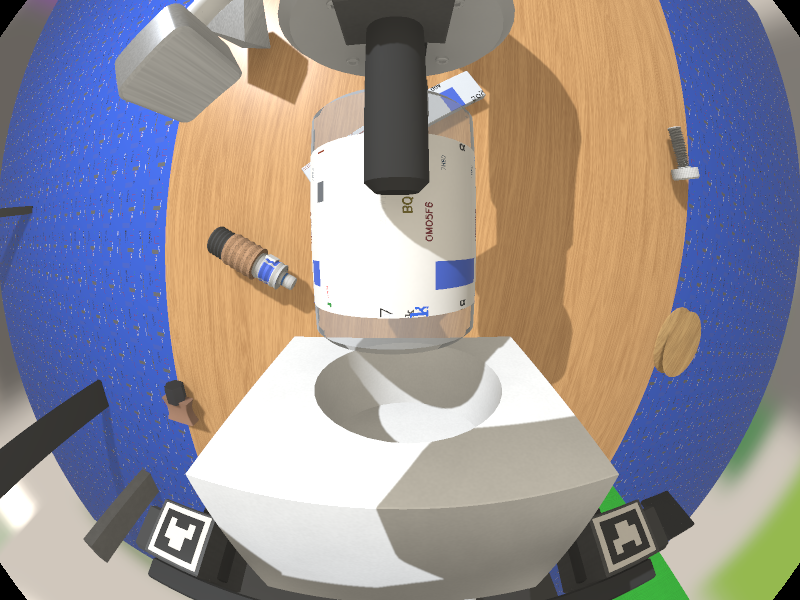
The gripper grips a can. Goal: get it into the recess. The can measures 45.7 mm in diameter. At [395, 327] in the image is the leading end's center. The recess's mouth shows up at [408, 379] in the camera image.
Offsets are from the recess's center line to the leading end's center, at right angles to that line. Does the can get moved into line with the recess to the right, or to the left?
right

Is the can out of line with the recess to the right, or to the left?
left

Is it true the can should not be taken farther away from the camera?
Yes

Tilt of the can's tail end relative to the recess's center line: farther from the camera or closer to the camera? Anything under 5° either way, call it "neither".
neither

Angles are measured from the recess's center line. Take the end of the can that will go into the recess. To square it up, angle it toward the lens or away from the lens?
Away from the lens
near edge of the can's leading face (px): [393, 354]
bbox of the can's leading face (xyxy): [325, 310, 465, 354]
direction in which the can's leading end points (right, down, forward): [0.01, 0.98, 0.21]
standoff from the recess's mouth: 12.4 mm
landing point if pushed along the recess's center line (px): [395, 364]
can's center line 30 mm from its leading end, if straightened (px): [394, 224]
